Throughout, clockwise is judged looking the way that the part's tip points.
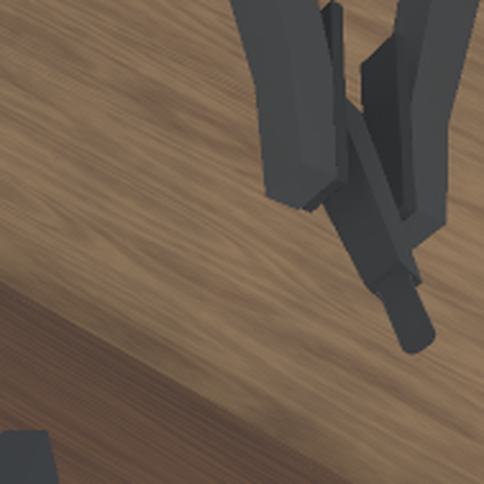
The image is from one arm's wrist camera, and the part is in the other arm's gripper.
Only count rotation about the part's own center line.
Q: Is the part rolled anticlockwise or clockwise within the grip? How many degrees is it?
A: anticlockwise, 19.4°
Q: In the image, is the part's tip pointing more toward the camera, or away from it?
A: toward
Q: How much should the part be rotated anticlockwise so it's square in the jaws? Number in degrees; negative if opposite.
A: -19.4
